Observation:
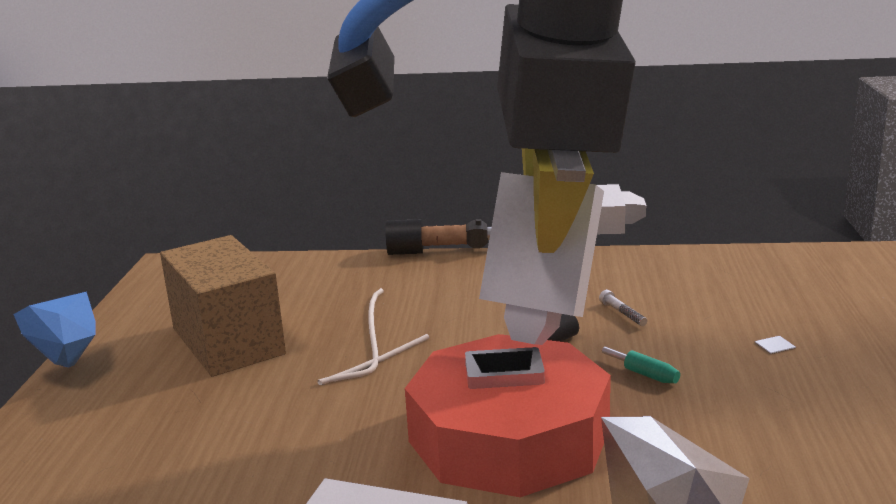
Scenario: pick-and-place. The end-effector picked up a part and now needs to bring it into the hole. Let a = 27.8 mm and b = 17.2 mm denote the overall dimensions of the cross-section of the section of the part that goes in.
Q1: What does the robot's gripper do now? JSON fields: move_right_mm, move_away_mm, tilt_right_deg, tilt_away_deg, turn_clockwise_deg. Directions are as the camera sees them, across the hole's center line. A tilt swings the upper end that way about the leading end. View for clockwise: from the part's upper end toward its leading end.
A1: {"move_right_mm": -10.7, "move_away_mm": -14.7, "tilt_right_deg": -11, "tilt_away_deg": -25, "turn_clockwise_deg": -24}
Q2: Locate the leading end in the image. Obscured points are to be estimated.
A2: [525, 342]
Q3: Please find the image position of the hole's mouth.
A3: [504, 361]
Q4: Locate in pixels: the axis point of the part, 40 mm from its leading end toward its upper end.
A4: [538, 263]
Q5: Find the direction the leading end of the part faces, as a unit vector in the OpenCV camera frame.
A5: [-0.17, 0.98, -0.03]
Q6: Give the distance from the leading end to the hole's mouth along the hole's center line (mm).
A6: 2.8 mm
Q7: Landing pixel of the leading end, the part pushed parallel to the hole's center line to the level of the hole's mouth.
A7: [525, 346]
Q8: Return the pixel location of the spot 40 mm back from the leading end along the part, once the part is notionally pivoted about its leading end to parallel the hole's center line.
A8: [523, 269]
